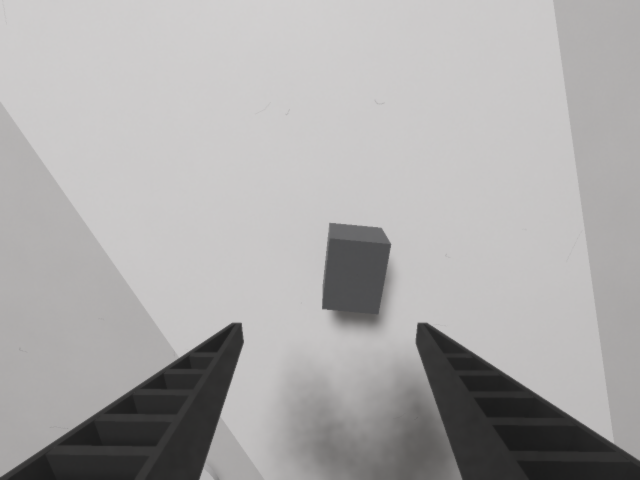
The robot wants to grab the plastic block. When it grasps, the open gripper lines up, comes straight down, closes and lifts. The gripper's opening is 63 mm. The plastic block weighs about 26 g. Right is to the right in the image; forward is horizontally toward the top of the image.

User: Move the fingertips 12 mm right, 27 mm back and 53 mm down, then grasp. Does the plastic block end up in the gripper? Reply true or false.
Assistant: false

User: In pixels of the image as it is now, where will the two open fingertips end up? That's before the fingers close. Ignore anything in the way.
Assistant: (292, 313) and (404, 313)

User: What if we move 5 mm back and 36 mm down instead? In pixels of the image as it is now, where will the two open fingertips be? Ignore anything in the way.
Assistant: (263, 294) and (393, 294)

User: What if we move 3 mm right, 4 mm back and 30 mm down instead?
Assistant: (266, 299) and (402, 299)

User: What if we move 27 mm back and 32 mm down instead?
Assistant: (264, 337) and (392, 338)

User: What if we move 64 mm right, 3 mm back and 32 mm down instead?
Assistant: (399, 296) and (537, 296)
